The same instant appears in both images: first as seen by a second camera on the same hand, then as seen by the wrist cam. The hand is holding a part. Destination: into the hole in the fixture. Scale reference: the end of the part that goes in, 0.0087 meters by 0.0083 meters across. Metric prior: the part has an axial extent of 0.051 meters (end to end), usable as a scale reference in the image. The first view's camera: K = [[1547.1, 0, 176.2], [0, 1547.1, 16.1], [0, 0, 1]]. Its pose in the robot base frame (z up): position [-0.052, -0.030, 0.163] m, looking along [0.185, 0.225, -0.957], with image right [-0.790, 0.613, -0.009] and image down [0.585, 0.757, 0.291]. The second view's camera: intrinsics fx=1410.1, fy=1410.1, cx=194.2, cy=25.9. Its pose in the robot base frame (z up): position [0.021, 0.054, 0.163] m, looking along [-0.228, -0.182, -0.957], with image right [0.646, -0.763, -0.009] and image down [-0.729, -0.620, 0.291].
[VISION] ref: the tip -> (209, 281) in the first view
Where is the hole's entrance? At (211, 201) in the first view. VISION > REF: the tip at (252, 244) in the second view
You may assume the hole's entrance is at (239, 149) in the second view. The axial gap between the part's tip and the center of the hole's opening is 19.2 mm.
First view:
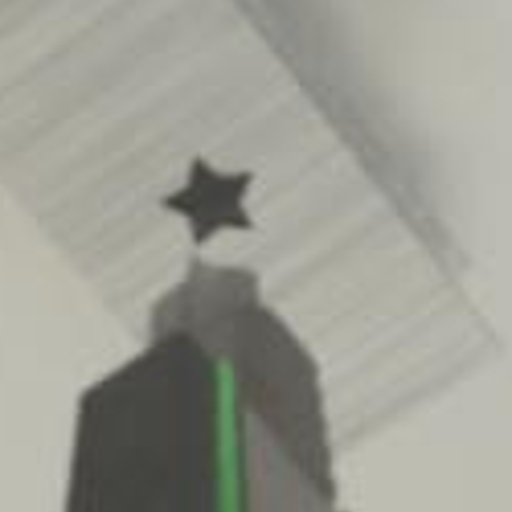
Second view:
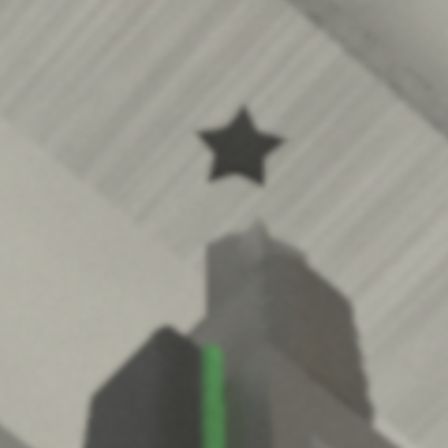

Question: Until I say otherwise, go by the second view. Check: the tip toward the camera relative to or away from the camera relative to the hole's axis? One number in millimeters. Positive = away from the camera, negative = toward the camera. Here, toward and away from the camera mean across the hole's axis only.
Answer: +1.3

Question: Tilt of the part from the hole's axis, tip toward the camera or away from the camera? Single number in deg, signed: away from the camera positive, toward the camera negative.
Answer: 0
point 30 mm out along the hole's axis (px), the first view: (216, 365)
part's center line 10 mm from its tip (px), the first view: (210, 342)
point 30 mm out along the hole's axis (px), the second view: (247, 288)
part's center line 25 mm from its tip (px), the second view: (263, 398)
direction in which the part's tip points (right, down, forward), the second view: [0.01, -0.29, 0.96]
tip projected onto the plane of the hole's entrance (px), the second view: (246, 160)
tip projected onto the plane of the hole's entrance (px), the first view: (206, 187)

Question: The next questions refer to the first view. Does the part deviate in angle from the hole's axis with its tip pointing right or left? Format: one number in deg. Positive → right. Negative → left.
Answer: 0
